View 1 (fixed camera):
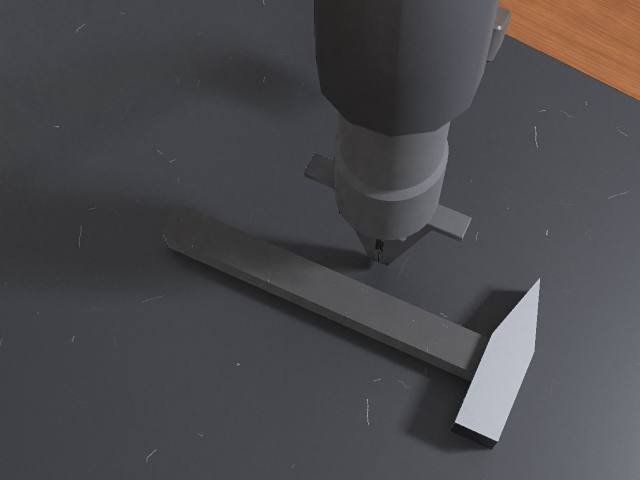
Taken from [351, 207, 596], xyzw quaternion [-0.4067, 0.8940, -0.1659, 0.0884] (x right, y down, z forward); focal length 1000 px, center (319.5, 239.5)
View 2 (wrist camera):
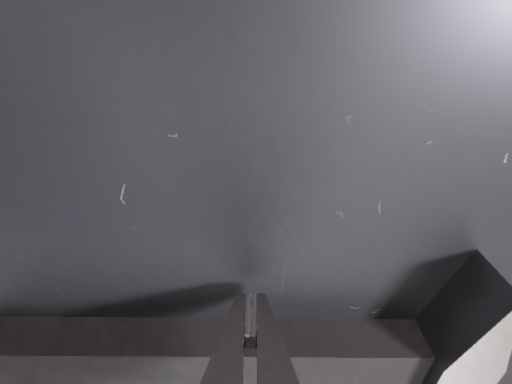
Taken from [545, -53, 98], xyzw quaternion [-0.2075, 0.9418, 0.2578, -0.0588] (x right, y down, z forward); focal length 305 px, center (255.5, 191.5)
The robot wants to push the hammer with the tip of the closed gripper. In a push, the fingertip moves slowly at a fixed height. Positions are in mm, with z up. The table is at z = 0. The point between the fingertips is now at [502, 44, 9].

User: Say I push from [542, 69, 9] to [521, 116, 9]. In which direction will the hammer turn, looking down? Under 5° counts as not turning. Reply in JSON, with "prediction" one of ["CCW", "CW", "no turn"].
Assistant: {"prediction": "CCW"}
